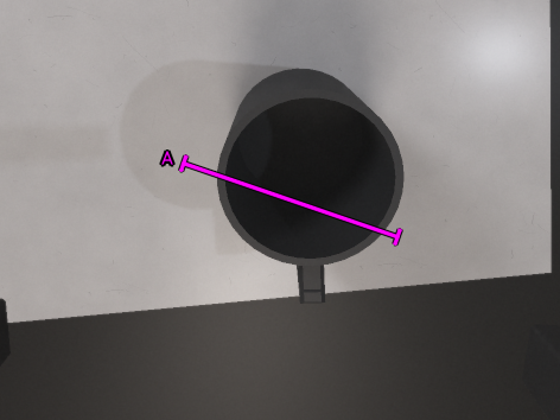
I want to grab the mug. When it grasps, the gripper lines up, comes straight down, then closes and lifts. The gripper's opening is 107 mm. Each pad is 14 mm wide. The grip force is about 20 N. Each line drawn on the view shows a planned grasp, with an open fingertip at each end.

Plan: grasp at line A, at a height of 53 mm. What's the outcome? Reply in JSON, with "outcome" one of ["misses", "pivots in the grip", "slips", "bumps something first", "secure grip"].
{"outcome": "secure grip"}
